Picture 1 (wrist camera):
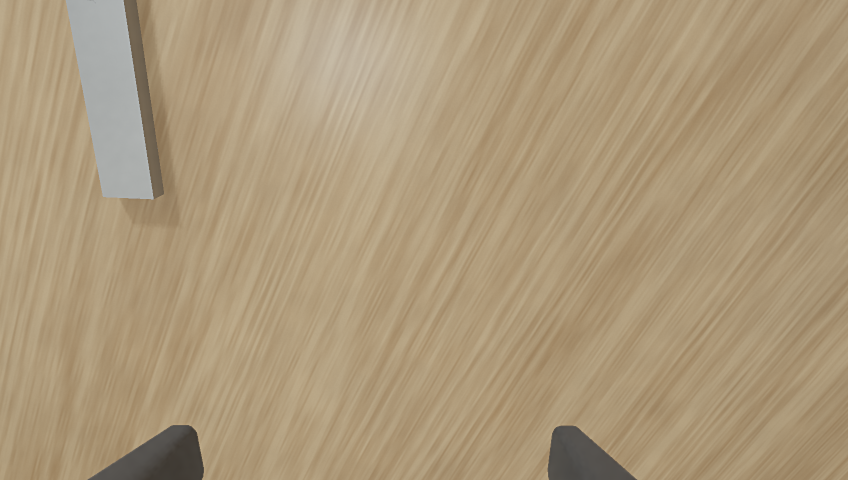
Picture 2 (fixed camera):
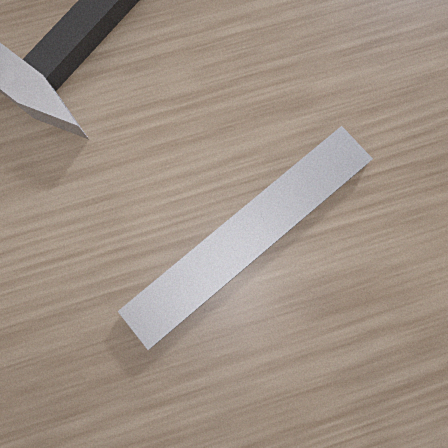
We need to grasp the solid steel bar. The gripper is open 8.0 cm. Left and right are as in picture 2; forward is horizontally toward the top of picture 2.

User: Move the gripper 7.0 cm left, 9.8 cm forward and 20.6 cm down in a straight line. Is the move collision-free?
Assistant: No
